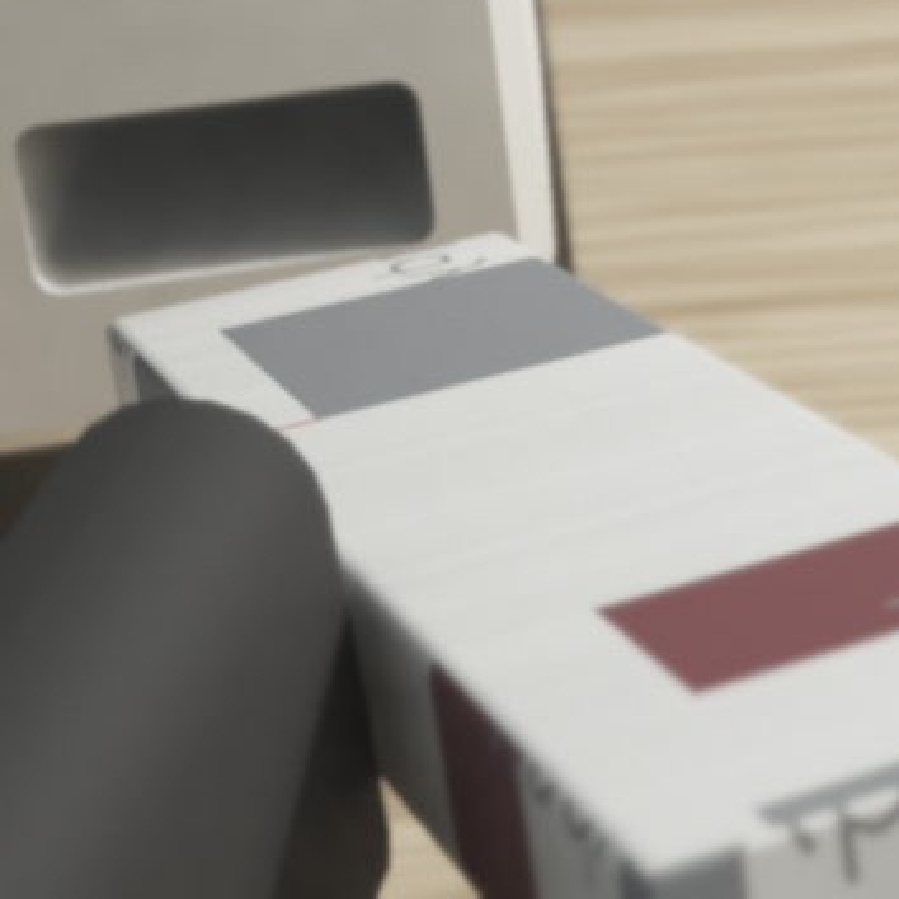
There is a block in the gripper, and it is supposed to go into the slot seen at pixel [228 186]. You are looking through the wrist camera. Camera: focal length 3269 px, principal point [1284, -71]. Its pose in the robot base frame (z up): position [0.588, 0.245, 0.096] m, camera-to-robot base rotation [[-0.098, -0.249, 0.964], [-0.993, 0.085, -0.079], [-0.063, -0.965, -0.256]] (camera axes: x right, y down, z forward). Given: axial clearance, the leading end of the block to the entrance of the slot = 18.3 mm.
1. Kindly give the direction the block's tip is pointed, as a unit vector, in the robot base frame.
[0.90, 0.41, -0.11]
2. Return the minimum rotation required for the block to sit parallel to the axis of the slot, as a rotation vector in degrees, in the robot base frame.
[1, -6, -16]
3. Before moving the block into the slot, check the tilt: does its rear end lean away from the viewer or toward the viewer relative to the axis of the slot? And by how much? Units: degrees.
toward, 11 degrees
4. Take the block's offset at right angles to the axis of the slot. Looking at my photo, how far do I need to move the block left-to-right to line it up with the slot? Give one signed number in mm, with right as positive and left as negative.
-5.8 mm
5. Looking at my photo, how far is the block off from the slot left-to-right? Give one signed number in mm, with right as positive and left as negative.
+5.8 mm
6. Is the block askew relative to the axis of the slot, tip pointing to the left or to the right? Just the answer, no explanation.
left
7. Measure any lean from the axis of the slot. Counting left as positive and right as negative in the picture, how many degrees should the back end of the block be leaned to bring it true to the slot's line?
14°
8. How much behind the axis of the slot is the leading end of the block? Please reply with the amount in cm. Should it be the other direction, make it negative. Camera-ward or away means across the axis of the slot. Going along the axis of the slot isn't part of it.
0.16
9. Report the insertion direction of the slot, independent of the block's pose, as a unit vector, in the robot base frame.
[0.99, 0.14, 0.00]
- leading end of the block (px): [324, 354]
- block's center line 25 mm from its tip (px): [471, 475]
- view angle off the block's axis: 18 degrees
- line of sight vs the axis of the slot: 18 degrees
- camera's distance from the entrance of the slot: 17.8 cm
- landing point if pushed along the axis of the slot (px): [338, 229]
